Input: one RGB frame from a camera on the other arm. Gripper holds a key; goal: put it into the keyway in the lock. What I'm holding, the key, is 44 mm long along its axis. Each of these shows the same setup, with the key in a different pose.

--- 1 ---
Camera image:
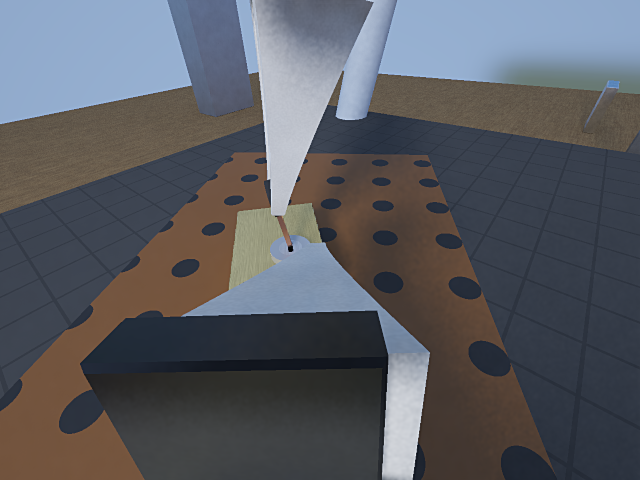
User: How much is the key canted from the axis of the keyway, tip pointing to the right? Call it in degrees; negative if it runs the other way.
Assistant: +10
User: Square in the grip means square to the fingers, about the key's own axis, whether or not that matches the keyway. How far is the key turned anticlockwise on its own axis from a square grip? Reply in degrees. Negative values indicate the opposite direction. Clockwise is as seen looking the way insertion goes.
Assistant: +1
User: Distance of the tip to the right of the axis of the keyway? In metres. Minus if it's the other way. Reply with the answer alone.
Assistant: 0.0000
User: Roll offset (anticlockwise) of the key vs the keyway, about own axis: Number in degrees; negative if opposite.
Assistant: +3
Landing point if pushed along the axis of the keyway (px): [290, 245]

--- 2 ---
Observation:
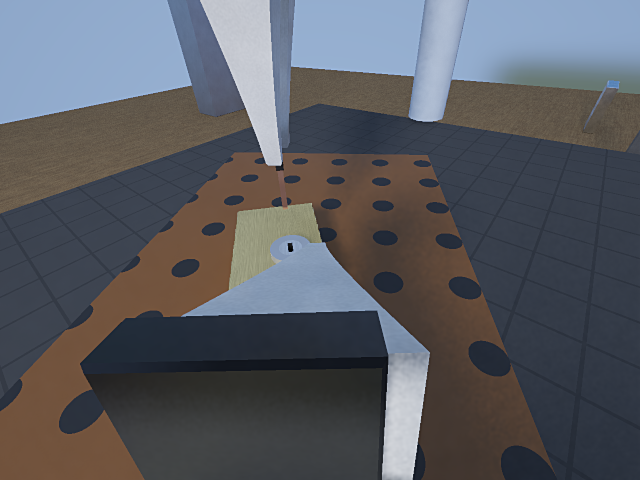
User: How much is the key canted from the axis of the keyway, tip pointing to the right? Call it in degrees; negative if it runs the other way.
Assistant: 0
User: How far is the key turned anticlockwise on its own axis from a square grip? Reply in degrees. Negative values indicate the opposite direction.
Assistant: +12
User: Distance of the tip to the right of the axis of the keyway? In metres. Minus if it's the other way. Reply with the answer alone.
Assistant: +0.0002
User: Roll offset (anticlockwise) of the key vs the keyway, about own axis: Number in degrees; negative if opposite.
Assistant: 0
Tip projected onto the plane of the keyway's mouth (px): [290, 247]
